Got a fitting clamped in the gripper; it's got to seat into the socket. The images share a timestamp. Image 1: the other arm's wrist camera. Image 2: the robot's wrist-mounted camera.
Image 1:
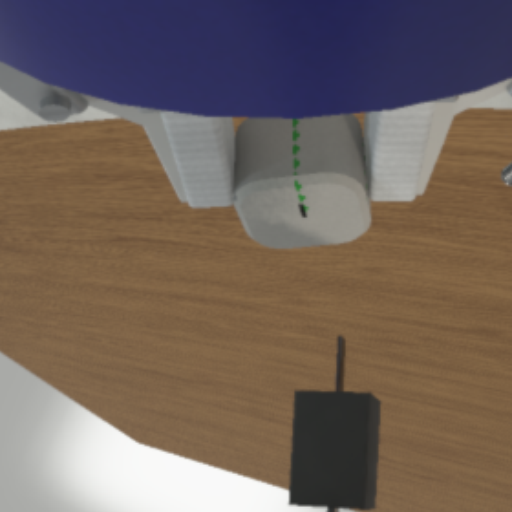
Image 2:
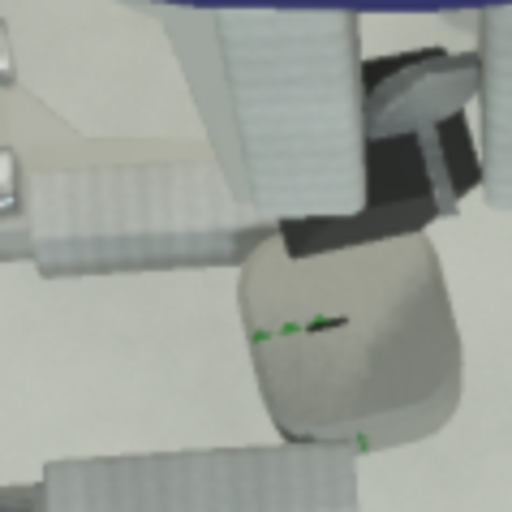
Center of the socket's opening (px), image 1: (302, 210)
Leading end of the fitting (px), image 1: (341, 337)
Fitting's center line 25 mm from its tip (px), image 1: (334, 495)
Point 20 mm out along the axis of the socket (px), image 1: (303, 313)
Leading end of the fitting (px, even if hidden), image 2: (317, 205)
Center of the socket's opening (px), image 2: (327, 324)
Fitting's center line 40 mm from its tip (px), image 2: (435, 80)
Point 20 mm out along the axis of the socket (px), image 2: (314, 279)
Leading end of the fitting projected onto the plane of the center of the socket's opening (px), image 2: (331, 267)
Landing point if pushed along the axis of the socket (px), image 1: (337, 213)
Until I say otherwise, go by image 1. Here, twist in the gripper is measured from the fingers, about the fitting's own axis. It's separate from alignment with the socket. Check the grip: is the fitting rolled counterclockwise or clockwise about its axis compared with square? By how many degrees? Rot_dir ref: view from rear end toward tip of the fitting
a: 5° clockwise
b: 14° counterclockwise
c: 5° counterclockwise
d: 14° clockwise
b
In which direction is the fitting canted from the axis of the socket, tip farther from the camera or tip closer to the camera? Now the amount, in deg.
Closer, 16°
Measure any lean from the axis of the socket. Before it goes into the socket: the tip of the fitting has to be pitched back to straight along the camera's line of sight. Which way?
Away from the lens
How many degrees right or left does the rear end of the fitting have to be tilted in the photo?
3° right.
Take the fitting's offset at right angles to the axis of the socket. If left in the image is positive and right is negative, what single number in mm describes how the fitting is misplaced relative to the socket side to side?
-6.0 mm
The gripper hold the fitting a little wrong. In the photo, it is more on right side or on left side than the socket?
Right side
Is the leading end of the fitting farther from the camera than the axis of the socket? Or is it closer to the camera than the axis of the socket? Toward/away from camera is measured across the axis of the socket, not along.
Farther
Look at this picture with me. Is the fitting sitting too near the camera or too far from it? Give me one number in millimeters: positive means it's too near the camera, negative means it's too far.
-1.0 mm
